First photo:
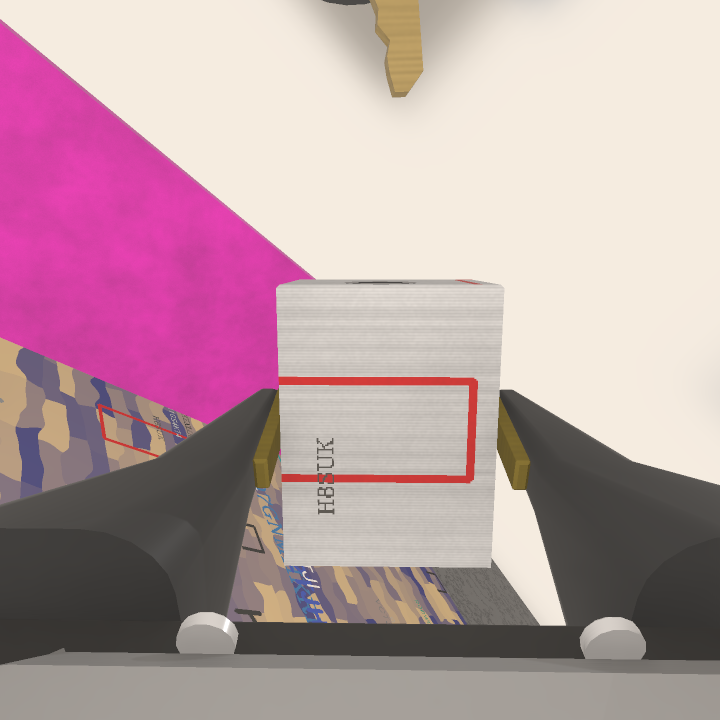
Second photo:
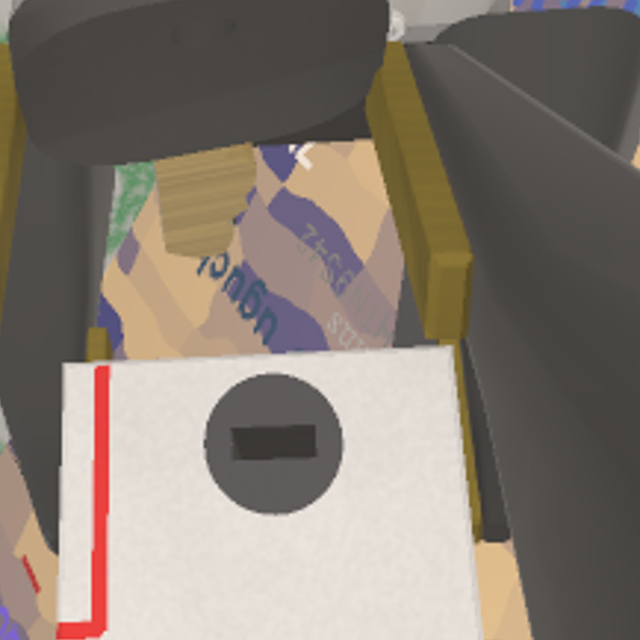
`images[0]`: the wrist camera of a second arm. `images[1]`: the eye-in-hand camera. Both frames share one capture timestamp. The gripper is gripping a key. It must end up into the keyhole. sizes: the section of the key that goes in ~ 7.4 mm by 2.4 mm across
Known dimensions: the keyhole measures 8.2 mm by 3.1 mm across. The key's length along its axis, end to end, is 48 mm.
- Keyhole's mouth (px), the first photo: (380, 282)
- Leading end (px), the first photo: (400, 94)
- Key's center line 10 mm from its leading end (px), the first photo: (395, 27)
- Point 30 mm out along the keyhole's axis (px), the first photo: (381, 109)
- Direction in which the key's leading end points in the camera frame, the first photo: [0.09, 0.99, 0.13]
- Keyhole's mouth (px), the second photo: (273, 442)
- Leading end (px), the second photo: (208, 242)
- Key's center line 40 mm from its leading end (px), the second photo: (198, 29)
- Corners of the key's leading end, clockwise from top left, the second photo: (193, 232), (219, 227), (224, 253), (198, 258)
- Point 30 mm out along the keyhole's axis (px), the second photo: (246, 344)
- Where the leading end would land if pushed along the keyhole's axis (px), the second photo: (240, 354)
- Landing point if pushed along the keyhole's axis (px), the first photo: (398, 284)
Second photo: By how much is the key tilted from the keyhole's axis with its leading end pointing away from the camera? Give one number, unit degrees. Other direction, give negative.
4
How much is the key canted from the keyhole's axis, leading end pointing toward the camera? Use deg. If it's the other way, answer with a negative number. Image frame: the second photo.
-4
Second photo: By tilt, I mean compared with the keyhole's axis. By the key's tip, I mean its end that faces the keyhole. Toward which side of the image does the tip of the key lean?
Left
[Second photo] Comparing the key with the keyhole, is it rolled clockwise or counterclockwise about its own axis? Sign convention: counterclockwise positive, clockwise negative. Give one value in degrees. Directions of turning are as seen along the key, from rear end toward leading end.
10
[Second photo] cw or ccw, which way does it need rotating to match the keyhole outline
cw
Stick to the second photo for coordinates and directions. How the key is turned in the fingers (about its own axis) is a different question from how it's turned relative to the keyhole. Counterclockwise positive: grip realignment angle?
-10°
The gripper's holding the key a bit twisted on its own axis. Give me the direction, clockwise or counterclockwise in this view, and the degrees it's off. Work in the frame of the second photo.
Counterclockwise, 10°
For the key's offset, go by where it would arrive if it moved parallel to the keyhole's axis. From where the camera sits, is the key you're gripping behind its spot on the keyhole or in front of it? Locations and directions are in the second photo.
Behind
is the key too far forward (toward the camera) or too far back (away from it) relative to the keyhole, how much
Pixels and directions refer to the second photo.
too far back, 9.2 mm
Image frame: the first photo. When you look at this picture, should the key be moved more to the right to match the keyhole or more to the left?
left
